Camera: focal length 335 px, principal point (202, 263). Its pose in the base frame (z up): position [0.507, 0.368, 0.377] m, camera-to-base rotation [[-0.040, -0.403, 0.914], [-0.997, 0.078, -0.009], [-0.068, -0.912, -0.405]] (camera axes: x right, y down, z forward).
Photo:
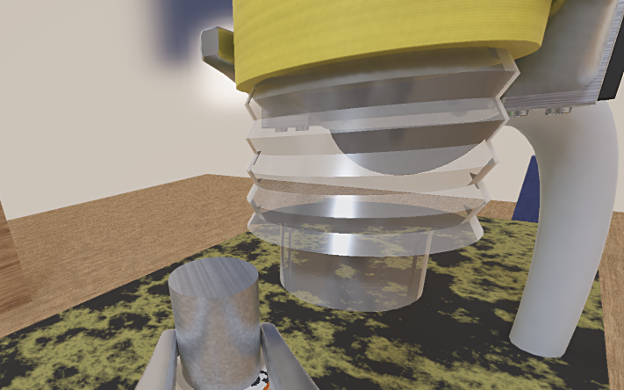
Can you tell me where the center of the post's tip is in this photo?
(212, 275)

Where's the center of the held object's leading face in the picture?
(346, 281)

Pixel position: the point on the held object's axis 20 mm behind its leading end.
(354, 185)

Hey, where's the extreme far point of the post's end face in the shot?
(219, 257)

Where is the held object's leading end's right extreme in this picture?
(417, 281)

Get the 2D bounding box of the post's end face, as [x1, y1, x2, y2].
[168, 257, 258, 298]

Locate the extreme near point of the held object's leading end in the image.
(362, 312)

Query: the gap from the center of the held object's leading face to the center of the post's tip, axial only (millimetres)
3.0

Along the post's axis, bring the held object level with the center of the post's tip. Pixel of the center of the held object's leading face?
(345, 293)

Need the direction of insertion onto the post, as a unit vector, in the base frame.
[0.00, -0.03, -1.00]

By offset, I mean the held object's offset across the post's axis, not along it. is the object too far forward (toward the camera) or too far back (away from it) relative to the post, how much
too far forward, 9.1 mm

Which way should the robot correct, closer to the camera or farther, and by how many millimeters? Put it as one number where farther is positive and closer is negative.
+9.1 mm

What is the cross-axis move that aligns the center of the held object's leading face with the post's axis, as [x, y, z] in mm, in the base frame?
[15.6, 27.7, -0.7]

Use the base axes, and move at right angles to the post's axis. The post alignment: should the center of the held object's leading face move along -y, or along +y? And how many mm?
27.7 mm +y

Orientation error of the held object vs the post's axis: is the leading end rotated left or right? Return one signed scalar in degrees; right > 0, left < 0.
-1

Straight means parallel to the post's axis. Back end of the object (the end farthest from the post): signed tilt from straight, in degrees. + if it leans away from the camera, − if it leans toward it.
4°

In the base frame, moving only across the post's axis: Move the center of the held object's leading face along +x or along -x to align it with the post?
+x

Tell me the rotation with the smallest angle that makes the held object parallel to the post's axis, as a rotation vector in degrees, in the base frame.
[-1, -4, 0]
